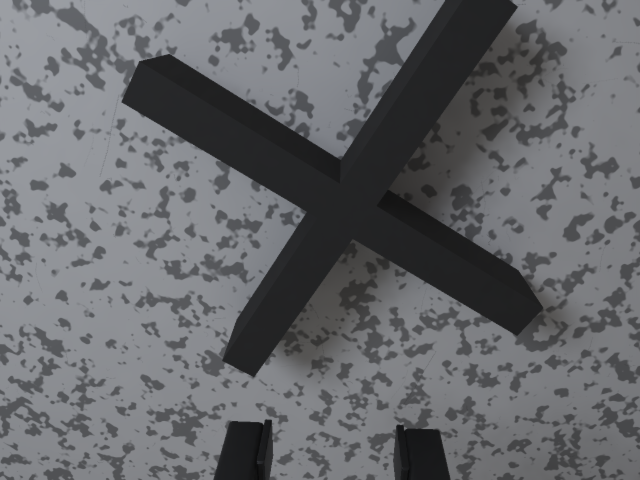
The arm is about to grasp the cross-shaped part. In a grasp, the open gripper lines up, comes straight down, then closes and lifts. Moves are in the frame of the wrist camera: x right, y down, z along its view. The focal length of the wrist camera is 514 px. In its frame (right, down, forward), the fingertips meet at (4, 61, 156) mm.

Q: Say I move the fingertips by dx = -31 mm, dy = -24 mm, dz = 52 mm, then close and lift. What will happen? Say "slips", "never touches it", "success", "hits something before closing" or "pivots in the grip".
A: success

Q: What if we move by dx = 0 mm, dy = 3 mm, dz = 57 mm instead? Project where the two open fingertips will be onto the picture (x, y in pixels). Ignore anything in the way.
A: (285, 391) and (374, 394)

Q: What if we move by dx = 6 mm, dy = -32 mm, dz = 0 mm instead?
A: (293, 332) and (415, 336)

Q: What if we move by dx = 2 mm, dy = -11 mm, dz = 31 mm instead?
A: (287, 374) and (388, 378)
